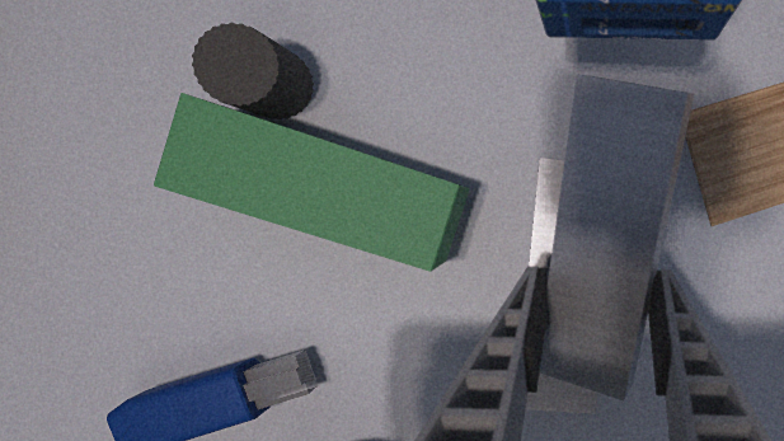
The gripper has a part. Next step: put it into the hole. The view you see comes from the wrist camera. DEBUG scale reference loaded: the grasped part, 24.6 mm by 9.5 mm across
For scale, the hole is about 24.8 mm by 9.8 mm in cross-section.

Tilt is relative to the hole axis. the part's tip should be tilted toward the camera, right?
no
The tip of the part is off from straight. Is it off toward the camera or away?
toward
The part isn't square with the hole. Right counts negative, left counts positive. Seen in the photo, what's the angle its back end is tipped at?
9°
